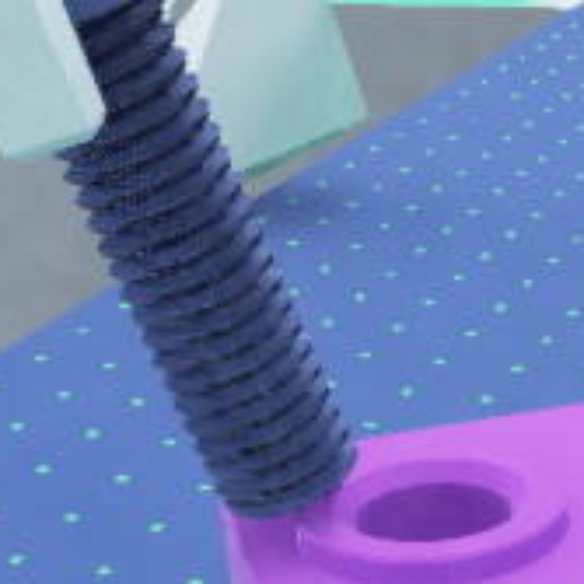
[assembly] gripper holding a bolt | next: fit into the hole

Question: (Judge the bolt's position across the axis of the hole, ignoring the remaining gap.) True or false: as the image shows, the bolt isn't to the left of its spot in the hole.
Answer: False
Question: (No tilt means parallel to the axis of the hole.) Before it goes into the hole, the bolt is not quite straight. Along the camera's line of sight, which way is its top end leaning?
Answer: Toward the camera
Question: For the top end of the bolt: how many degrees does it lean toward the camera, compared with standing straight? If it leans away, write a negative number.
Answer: +3°
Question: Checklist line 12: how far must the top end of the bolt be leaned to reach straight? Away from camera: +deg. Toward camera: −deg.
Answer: 3°
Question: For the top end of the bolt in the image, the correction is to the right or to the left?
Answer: right
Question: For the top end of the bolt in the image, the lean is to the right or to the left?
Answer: left
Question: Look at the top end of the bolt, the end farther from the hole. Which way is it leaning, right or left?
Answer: Left
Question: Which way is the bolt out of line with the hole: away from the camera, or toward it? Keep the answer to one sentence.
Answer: It is out of line away from the camera.
